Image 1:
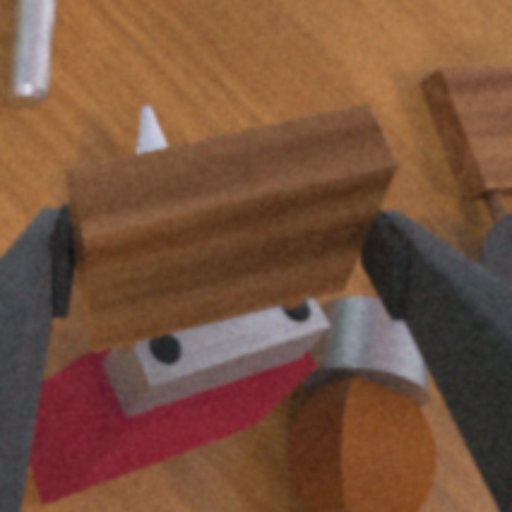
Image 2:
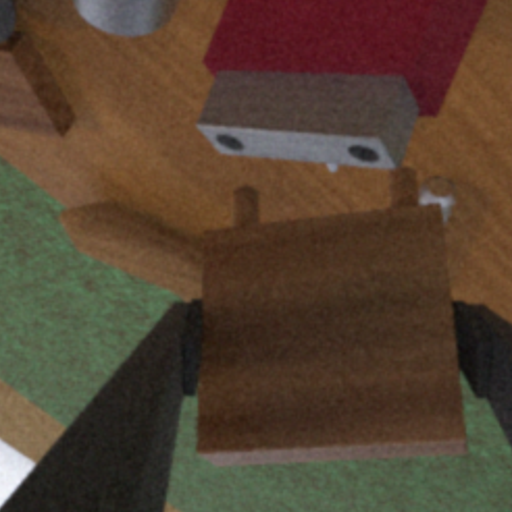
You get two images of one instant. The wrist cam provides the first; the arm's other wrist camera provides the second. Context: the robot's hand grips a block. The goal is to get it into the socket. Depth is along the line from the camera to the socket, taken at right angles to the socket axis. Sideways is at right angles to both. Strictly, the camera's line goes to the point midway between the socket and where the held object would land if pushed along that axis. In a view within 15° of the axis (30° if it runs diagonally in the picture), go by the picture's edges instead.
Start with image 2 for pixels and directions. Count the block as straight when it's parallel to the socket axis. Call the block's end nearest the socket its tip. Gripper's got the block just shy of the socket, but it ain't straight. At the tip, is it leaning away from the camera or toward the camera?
Away
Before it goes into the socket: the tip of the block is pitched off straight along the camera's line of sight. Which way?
Away from the lens
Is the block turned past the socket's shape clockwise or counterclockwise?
clockwise
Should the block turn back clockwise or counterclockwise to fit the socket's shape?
counterclockwise
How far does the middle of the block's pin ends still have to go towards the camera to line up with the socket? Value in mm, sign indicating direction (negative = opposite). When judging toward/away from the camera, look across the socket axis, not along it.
-3.1
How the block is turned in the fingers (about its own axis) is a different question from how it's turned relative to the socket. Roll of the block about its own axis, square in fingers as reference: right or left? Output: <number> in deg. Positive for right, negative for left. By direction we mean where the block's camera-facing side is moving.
-15.0
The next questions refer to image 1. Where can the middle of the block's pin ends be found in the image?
(207, 316)
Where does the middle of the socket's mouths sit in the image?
(233, 327)
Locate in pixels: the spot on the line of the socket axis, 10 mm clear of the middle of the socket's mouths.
(255, 300)
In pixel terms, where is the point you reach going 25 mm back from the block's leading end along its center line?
(218, 254)
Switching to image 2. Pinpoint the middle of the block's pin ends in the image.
(322, 181)
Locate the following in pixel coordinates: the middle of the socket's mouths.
(293, 147)
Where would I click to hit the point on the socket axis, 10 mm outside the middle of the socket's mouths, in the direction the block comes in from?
(277, 192)
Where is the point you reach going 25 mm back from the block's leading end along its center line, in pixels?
(326, 302)
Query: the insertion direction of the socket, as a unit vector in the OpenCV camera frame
[0.33, -0.89, 0.31]
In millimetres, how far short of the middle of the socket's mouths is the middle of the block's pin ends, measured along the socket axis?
6.0 mm
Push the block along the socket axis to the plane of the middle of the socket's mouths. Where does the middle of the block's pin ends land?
(331, 154)
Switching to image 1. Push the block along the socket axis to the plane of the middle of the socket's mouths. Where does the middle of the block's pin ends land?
(195, 332)
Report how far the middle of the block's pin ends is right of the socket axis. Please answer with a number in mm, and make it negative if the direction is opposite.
-4.7
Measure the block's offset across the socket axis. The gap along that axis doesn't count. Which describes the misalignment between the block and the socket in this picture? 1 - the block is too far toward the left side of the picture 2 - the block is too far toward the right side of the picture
1
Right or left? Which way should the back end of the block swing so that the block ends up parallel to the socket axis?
Right
